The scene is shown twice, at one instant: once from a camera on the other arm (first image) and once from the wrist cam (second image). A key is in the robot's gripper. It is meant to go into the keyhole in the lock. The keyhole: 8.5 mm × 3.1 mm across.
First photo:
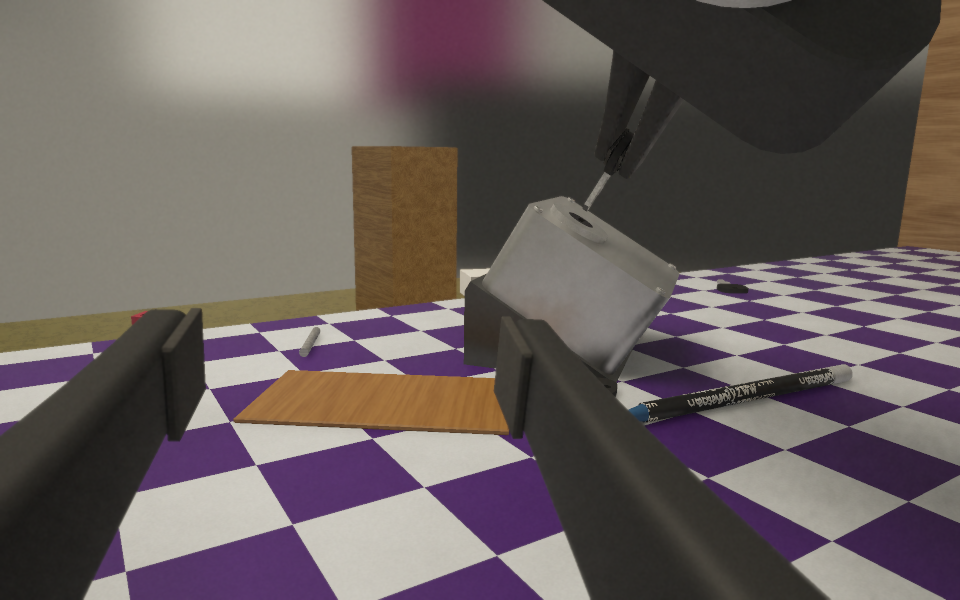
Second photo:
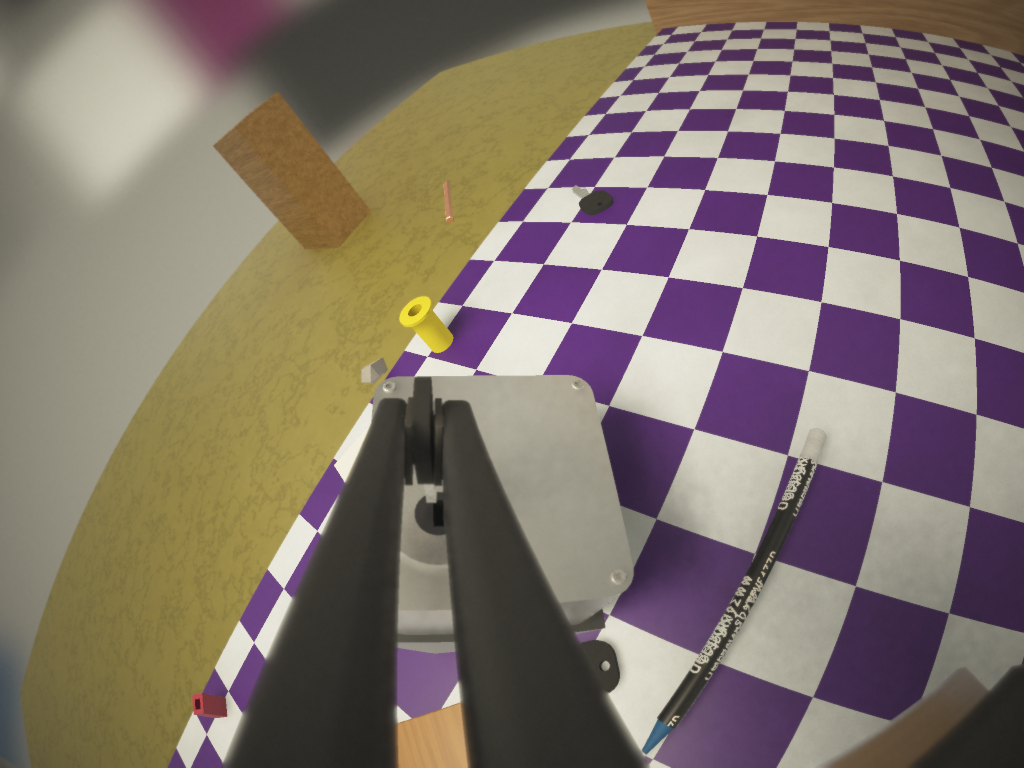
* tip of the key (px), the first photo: (584, 210)
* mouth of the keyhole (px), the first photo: (581, 219)
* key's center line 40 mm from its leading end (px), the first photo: (629, 139)
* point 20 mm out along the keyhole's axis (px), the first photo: (603, 185)
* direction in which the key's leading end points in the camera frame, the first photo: [-0.48, 0.81, 0.34]
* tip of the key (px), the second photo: (431, 494)
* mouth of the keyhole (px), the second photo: (438, 513)
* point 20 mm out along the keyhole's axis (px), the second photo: (435, 482)
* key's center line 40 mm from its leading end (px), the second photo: (422, 411)
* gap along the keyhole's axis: 0.0045 m
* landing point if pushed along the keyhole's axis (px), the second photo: (432, 500)
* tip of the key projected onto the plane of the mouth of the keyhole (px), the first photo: (580, 217)

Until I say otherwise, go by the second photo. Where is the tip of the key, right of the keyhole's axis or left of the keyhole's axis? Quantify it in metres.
left, 0.0013 m

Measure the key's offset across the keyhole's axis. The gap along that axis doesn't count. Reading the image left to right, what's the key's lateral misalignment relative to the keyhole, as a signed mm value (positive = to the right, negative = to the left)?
-1.3 mm

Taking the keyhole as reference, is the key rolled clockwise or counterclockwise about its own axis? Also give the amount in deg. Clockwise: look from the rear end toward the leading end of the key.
0°

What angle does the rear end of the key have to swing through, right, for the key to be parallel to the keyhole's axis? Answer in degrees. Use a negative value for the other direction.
1

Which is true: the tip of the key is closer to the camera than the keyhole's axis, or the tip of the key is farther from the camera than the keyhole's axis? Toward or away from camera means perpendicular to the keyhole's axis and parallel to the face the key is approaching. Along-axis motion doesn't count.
farther

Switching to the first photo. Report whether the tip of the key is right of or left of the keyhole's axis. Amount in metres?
left, 0.0011 m
